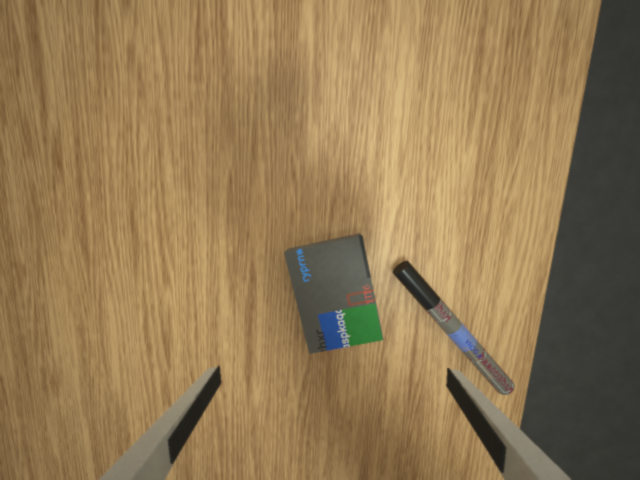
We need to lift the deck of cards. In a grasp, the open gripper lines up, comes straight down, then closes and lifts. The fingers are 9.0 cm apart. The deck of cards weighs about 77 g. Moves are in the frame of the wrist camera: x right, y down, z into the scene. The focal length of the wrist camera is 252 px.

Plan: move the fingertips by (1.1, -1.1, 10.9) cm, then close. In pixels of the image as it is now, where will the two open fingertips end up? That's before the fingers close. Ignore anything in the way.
(284, 292) and (392, 291)

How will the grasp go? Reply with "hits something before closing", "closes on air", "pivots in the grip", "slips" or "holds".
holds

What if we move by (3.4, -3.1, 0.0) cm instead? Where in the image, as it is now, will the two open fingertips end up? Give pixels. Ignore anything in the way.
(305, 298) and (534, 297)

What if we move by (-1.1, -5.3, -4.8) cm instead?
(81, 248) and (508, 244)
